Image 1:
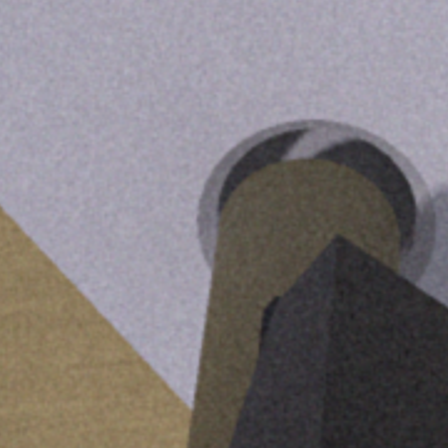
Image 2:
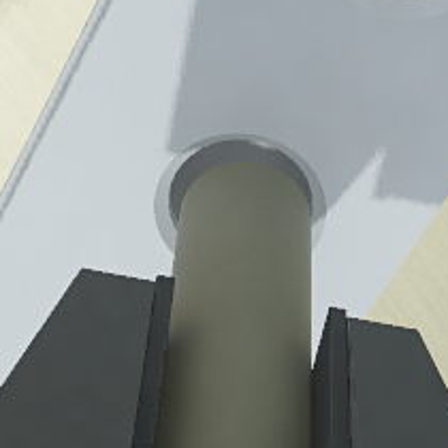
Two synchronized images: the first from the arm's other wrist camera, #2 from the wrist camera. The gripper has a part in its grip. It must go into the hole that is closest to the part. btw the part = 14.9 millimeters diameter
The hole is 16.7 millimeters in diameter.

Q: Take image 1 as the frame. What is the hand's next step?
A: It's lined up and straight, so guide it straight in.

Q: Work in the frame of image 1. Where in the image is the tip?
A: [308, 239]

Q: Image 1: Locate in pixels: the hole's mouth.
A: [316, 227]

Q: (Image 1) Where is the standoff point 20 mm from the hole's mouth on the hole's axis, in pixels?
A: [308, 360]

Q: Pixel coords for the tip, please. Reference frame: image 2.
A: [245, 219]

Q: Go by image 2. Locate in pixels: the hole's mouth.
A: [240, 210]

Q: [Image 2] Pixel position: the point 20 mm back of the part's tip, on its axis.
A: [238, 316]

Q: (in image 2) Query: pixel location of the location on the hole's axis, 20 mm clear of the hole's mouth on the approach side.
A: [233, 306]

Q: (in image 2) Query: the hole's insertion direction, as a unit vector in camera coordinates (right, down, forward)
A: [-0.02, -0.57, 0.82]

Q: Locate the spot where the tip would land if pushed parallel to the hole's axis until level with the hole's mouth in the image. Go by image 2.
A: [245, 213]

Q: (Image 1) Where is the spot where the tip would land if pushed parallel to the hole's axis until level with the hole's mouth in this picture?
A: [309, 231]
